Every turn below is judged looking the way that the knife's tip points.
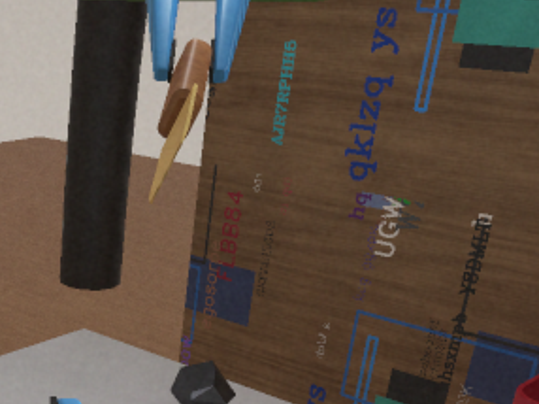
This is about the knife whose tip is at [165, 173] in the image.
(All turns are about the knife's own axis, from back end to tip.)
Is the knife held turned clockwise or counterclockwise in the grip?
Counterclockwise
